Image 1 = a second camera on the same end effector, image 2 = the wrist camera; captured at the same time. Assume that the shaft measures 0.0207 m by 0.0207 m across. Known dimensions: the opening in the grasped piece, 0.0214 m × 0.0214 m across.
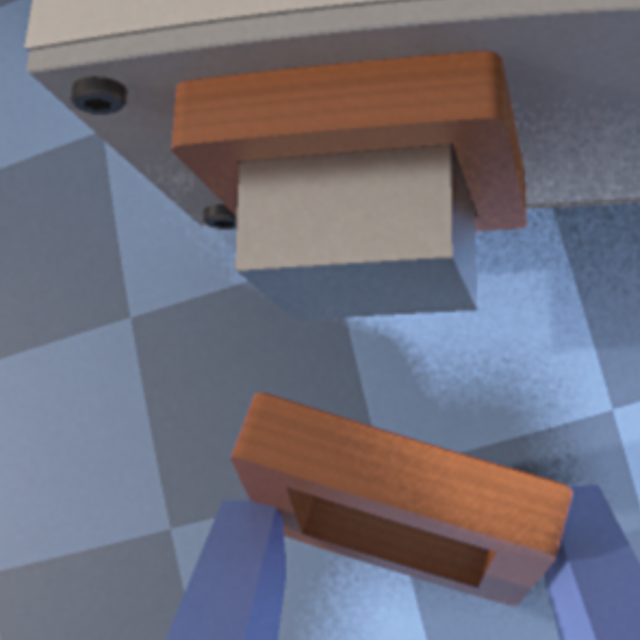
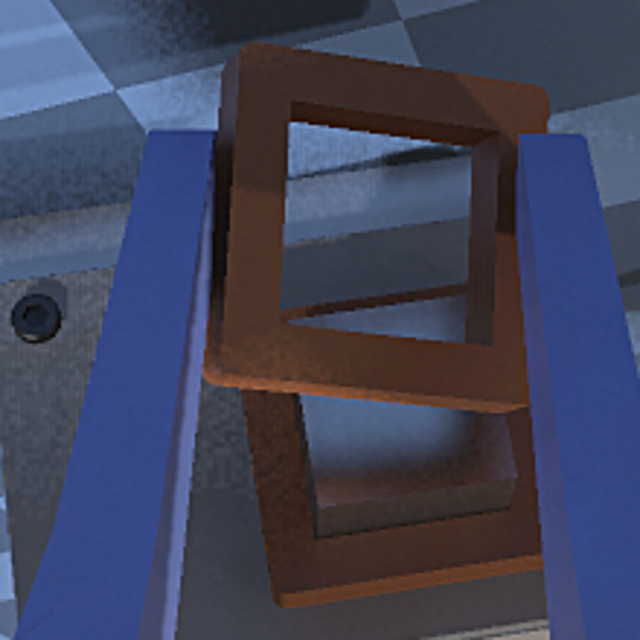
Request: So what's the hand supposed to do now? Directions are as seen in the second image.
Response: Swing the grasped piece's back end 19 degrees to the left and 10 degrees further from the camera, pivoting on its leading end. Twist it 10 degrees anticlockwise, as seen from its back end. Move the grasped piece 5 mm to the right and 9 mm nearer to the camera. Then push it straight on.
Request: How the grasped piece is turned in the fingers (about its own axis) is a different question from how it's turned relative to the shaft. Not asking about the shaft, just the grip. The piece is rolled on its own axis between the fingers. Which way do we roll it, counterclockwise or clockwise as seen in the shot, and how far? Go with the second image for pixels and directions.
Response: Counterclockwise, 2°
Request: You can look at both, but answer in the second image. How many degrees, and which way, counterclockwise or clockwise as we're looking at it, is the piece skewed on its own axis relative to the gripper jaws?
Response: 2 degrees clockwise
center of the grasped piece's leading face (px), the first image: (409, 482)
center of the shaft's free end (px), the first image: (365, 291)
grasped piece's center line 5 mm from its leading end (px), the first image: (395, 525)
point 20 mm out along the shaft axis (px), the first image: (366, 488)
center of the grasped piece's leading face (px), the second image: (367, 238)
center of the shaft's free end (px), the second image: (401, 397)
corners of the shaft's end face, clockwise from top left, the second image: (288, 320), (480, 292), (517, 477), (318, 508)
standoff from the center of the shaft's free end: 19 mm
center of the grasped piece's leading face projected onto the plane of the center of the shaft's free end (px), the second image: (362, 308)
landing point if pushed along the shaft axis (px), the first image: (406, 314)
